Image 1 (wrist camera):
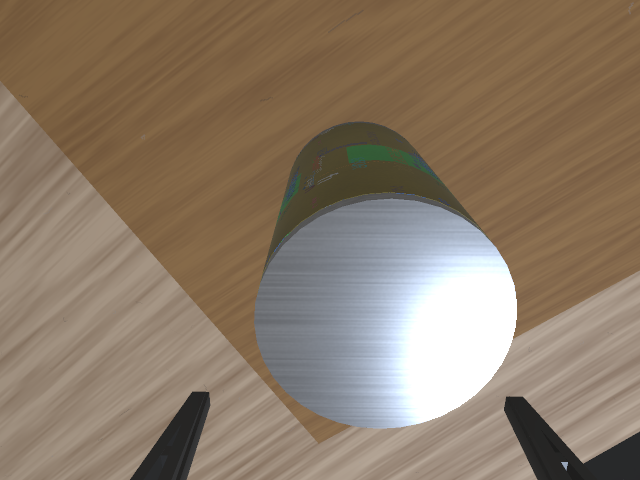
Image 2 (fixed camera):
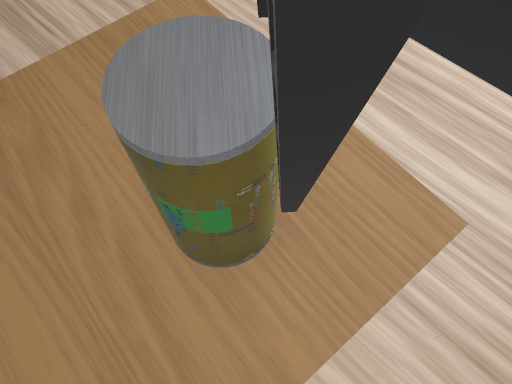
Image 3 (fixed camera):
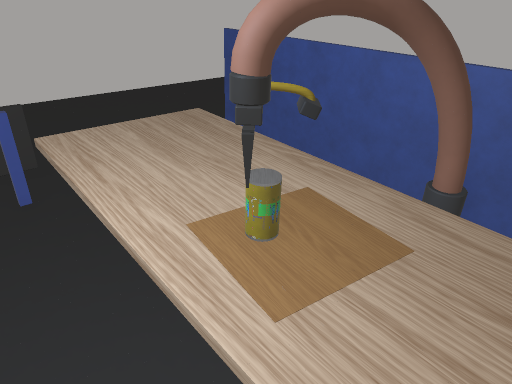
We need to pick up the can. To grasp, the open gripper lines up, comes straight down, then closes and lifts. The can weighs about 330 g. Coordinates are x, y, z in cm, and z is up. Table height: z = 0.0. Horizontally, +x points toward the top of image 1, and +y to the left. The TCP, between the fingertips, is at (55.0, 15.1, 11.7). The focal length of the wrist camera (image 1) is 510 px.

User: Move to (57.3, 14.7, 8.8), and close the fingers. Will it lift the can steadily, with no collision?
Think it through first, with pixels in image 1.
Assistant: Open fingertips: (237, 280) and (498, 284)
Their height above the table: 8.8 cm
Way in: clear.
The fingers overlap it by 3.4 cm from their tips.
Width at the pads: 6.5 cm
Once gripped, the pads press on it about 5° from head-on.
Weight: about 330 g
Center of mass: (366, 237), 0.5 cm horizontally from the middle of where it's gripped
The pads can hold that.
Answer: Yes
